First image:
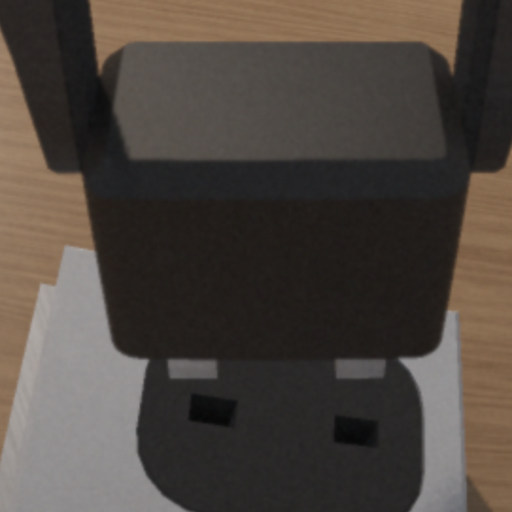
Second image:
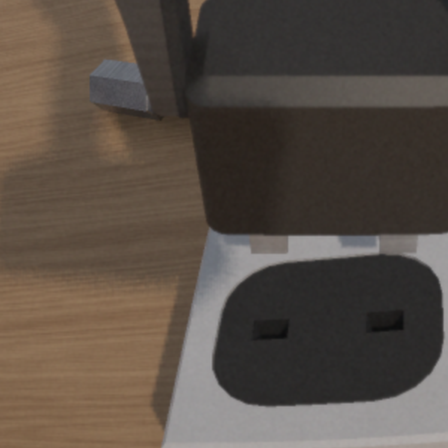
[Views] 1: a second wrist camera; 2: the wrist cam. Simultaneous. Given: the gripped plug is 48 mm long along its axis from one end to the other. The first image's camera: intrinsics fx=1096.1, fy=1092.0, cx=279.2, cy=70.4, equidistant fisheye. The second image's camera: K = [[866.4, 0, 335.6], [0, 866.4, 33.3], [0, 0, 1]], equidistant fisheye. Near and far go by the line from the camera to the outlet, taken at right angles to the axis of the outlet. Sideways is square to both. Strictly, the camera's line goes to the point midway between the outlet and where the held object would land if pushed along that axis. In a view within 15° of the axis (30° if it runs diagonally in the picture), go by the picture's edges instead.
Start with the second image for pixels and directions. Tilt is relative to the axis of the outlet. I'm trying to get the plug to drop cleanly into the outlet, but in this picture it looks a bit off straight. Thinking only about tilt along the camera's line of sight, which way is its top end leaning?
Toward the camera

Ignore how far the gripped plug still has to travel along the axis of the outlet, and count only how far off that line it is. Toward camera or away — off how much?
0.9 mm away from the camera.

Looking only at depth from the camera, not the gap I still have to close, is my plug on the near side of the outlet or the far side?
It's on the far side.

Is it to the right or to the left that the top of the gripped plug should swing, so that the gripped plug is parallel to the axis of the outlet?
Left

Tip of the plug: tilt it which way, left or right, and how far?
10° to the right

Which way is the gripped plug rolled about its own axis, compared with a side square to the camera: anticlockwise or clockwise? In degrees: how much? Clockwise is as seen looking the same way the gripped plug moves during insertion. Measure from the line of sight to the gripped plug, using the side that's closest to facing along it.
0°

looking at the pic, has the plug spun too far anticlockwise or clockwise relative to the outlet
anticlockwise

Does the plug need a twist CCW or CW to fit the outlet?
It needs a 3° twist CW.

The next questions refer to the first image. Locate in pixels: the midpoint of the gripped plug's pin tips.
(276, 368)

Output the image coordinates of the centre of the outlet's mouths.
(285, 421)

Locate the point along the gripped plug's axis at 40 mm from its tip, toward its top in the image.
(276, 153)

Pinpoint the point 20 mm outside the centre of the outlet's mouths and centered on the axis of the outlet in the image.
(316, 356)

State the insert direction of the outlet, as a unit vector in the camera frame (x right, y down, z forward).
[-0.20, 0.70, 0.68]

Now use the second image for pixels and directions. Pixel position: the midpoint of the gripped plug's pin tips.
(333, 246)

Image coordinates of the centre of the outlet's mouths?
(326, 325)

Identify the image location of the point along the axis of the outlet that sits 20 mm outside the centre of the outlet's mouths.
(302, 257)

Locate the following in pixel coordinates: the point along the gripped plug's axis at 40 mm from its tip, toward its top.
(333, 74)

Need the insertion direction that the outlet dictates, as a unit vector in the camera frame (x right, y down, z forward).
[0.20, 0.81, 0.54]

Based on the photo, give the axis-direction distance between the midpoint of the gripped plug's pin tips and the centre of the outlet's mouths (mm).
19.4 mm

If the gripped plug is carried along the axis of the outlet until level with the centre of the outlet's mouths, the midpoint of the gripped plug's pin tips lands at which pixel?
(354, 313)

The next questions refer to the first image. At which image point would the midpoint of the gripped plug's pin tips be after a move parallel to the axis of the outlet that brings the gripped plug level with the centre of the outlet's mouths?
(250, 431)
